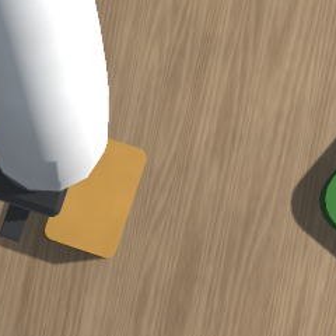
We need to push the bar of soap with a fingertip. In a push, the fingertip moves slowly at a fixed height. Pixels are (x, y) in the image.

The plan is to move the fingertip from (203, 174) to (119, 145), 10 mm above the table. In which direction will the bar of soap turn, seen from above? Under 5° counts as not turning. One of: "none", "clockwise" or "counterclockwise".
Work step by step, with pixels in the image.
In the image, it goes mostly left.
The center of mass is at (94, 195).
The push's line passes above the center of mass.
Pushing left, above the center of mass, turns it counterclockwise.
Answer: counterclockwise
